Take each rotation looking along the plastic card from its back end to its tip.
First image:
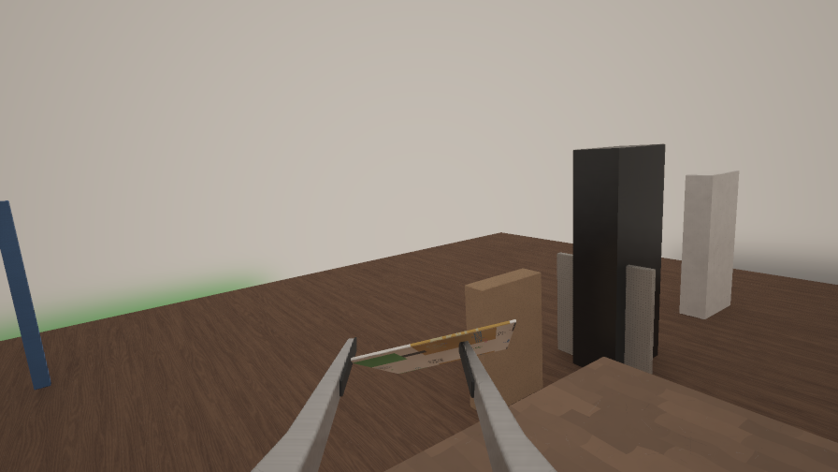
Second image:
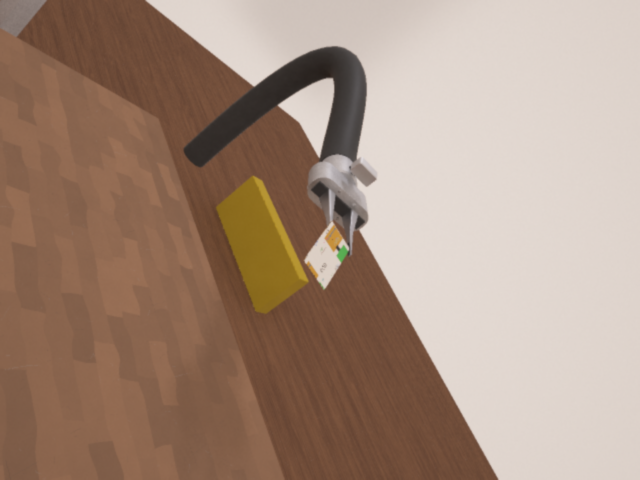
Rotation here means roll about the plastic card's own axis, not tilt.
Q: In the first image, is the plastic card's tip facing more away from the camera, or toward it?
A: away
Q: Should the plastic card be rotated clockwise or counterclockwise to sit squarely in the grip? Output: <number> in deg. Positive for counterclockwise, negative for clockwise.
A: -12
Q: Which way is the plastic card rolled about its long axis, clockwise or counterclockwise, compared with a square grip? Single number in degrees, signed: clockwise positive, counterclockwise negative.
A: -12
